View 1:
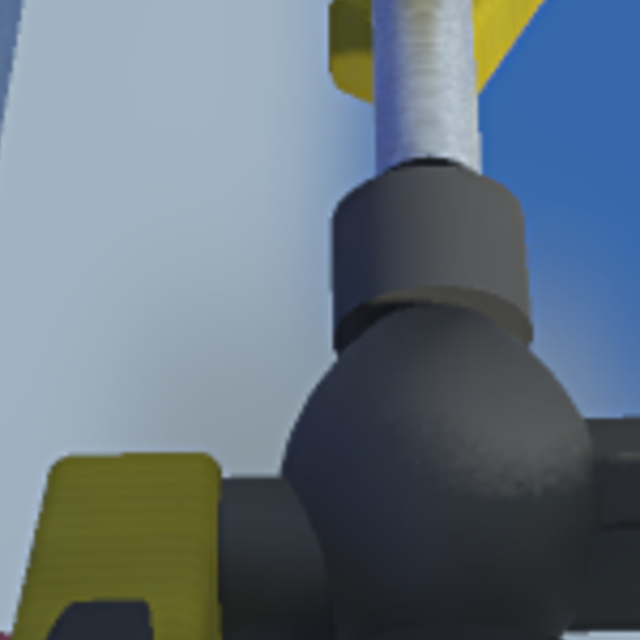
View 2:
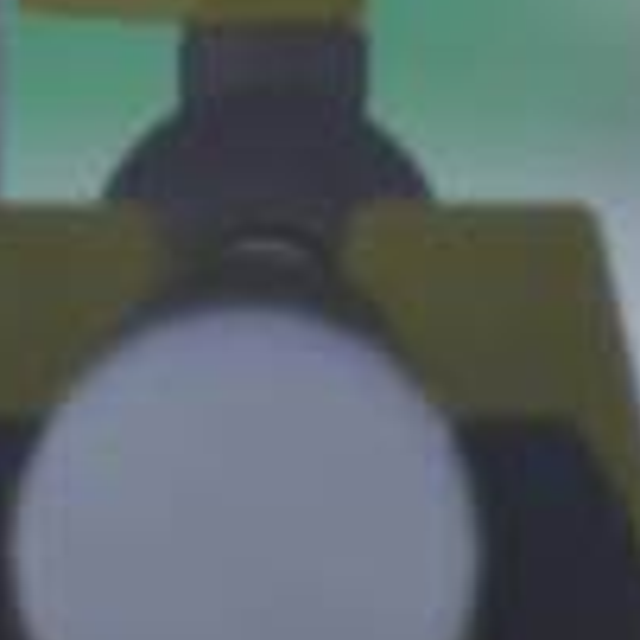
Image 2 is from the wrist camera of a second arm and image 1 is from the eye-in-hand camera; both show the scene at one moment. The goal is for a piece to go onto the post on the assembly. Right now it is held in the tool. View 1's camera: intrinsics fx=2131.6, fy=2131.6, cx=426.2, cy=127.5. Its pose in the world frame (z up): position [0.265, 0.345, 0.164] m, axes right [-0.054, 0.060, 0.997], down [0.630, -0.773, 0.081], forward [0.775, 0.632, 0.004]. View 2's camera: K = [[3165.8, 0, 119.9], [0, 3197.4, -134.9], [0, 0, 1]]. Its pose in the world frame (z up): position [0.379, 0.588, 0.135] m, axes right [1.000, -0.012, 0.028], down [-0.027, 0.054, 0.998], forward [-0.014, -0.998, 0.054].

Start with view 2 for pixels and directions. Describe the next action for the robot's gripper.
It's lined up and straight, so slide it straight on.
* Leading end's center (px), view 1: (427,219)
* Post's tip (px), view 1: (428,187)
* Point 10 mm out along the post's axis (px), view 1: (433,309)
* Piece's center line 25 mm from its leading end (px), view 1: (442,550)
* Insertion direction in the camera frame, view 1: [-0.03, -0.80, 0.60]
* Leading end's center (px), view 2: (265,307)
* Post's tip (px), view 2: (264,317)
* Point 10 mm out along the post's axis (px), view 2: (265,297)
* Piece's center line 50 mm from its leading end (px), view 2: (269,235)
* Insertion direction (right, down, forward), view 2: [-0.05, -0.04, -1.00]
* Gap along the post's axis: 2.6 mm
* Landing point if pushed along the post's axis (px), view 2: (265,313)
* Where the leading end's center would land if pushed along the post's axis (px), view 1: (426,188)
